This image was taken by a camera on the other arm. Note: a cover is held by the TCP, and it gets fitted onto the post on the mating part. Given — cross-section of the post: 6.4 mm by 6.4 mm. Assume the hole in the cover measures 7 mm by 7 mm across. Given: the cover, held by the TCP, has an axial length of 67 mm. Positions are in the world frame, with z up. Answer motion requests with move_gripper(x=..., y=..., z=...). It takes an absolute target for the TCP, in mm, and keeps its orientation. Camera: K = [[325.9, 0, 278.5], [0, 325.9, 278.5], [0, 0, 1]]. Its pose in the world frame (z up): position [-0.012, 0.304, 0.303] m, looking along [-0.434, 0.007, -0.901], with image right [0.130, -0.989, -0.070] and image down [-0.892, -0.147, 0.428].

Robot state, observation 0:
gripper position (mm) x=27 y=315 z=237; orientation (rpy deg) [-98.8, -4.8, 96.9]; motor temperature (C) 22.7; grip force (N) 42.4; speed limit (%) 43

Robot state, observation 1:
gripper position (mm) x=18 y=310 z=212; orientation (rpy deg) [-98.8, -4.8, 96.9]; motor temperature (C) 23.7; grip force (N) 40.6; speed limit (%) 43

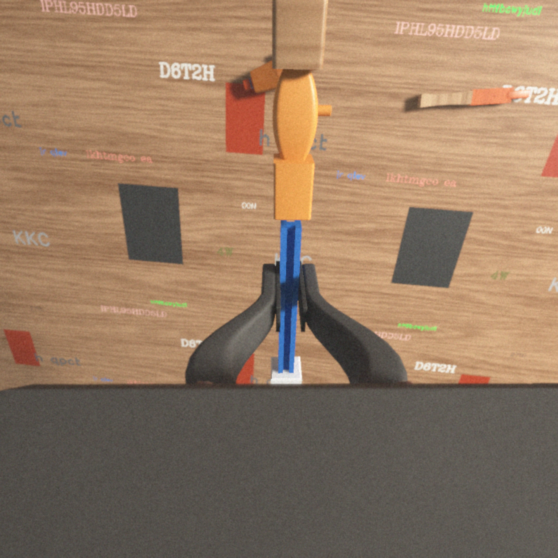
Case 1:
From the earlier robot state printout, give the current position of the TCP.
x=18 y=310 z=212

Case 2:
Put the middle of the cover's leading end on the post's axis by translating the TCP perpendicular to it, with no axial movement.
move_gripper(x=18, y=310, z=212)

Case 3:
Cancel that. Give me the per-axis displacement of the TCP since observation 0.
x=-9 y=-5 z=-25
